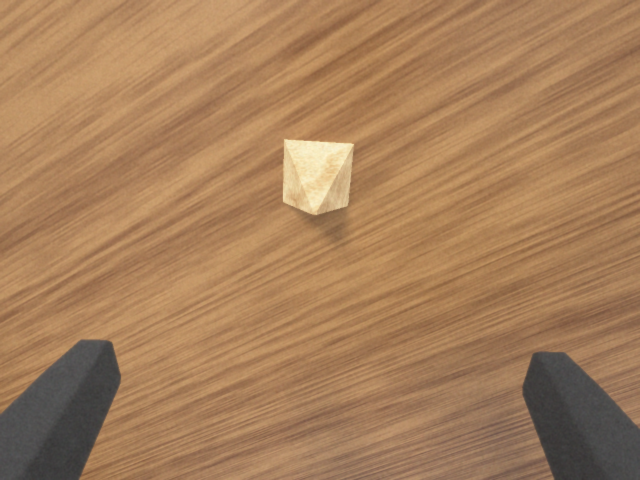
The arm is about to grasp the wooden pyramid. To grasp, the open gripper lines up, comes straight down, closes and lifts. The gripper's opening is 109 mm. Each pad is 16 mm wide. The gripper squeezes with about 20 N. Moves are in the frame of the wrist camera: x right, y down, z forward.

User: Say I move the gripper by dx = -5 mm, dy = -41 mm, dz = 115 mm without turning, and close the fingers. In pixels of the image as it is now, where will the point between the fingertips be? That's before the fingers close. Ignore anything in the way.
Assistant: (310, 224)

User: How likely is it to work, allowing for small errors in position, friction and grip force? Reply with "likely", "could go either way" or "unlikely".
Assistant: unlikely

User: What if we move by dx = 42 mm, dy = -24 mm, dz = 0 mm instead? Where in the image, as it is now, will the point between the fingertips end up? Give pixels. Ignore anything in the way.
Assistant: (479, 275)

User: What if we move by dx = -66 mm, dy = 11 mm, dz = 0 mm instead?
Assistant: (71, 407)
